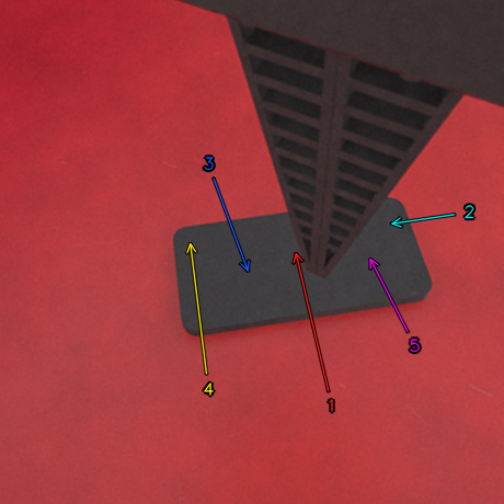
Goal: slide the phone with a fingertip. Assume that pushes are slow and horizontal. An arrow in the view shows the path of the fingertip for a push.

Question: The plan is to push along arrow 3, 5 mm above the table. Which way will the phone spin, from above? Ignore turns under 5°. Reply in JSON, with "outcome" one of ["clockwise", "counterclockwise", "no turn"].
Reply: {"outcome": "counterclockwise"}
